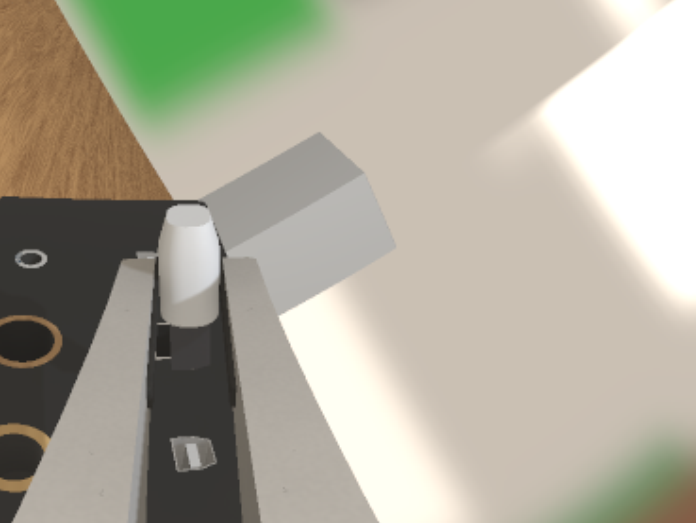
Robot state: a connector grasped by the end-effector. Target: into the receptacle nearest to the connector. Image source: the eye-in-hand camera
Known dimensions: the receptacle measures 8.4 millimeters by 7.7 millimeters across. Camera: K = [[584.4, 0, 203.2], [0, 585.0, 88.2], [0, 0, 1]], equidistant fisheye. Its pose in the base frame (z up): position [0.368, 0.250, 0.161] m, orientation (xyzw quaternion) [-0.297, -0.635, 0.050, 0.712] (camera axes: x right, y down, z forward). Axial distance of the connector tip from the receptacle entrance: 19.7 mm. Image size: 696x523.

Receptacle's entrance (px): (193, 452)
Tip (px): (190, 356)
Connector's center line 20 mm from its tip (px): (189, 274)
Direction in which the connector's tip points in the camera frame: [0.00, 0.96, 0.27]
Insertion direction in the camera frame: [-0.10, 0.95, 0.29]
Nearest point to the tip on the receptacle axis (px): (203, 390)
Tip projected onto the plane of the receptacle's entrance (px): (182, 420)
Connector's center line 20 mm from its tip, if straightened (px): (200, 276)

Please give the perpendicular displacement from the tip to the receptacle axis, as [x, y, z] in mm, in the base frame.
[9.4, 0.4, 0.7]

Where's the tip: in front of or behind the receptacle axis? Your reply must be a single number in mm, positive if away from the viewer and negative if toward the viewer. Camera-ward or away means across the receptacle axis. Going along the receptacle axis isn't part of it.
8.8

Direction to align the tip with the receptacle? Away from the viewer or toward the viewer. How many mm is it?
Toward, 8.8 mm

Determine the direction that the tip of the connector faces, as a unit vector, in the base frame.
[0.04, 0.89, -0.46]

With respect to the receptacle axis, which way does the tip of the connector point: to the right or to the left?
Right

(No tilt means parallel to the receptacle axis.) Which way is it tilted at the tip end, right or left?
right
